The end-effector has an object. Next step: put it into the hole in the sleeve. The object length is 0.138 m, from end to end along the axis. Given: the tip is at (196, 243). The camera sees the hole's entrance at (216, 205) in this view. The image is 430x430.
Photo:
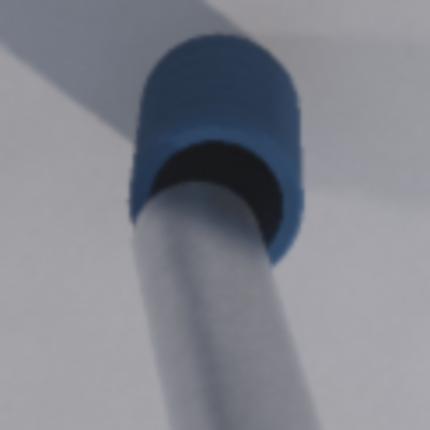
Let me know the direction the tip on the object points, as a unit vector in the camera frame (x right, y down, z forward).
[-0.18, -0.50, 0.85]
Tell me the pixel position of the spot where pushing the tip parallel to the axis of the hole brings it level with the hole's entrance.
(196, 240)
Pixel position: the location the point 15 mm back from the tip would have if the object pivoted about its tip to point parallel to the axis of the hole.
(190, 328)
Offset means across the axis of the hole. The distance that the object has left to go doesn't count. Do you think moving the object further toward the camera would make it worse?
No
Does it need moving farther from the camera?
No.
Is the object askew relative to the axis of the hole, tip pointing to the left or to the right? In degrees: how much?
6.7 deg left
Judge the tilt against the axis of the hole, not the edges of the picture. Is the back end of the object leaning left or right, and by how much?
Right, 6.7°
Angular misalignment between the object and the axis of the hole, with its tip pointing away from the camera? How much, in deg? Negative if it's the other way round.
-0.9
